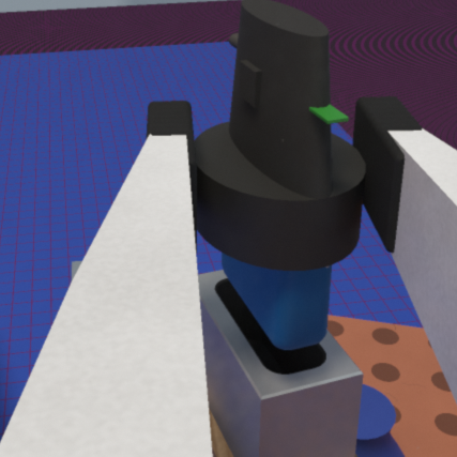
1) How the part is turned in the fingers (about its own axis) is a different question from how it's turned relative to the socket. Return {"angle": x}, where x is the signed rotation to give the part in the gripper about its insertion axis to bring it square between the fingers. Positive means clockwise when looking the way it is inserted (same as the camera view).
{"angle": 17}
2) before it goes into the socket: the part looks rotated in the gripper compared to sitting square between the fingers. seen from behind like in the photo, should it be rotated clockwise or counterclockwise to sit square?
clockwise
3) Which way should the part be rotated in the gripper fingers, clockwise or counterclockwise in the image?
Clockwise
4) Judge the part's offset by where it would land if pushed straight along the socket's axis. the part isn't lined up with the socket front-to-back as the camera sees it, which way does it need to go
back, away from the camera
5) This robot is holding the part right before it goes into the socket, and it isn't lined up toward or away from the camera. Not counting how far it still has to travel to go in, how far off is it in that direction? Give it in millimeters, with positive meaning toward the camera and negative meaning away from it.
+7.3 mm
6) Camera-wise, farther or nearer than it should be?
Nearer
